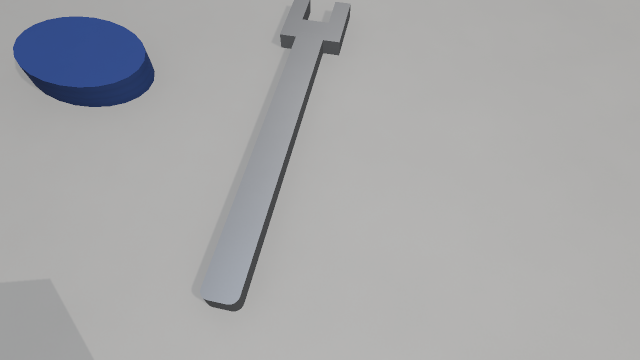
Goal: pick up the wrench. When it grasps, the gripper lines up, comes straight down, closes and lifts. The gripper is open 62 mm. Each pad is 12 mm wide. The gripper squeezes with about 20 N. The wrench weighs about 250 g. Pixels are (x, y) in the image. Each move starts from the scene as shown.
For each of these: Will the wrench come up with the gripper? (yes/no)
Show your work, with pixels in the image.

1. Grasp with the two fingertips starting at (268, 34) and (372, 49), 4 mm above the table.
Way in: clear.
The fingers overlap it by 5 mm from their tips.
Width at the pads: 34 mm
Once gripped, the pads press on it head-on.
Weight: about 250 g
Center of mass: (287, 107), 53 mm horizontally from the middle of where it's gripped
The pads can hold that.
Answer: yes

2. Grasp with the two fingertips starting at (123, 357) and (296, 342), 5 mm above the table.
Way in: clear.
Between the pads: nothing. They close 8 mm to the side of it.
Answer: no

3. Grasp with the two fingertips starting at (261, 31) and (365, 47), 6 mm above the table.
Way in: clear.
The fingers overlap it by 4 mm from their tips.
Width at the pads: 34 mm
Once gripped, the pads press on it head-on.
Weight: about 250 g
Center of mass: (287, 107), 53 mm horizontally from the middle of where it's gripped
The pads can hold that.
Answer: yes

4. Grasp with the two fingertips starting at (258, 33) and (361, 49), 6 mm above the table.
Way in: clear.
The fingers overlap it by 3 mm from their tips.
Width at the pads: 34 mm
Once gripped, the pads press on it head-on.
Weight: about 250 g
Center of mass: (287, 107), 52 mm horizontally from the middle of where it's gripped
The pads can hold that.
Answer: yes

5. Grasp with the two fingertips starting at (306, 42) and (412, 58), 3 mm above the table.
Way in: a finger hits the wrench at (298, 34).
Answer: no

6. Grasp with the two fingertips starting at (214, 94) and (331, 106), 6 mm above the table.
Way in: clear.
The fingers overlap it by 3 mm from their tips.
Width at the pads: 15 mm
Once gripped, the pads press on it head-on.
Weight: about 250 g
Center of mass: (287, 107), 3 mm horizontally from the middle of where it's gripped
The pads can hold that.
Answer: yes
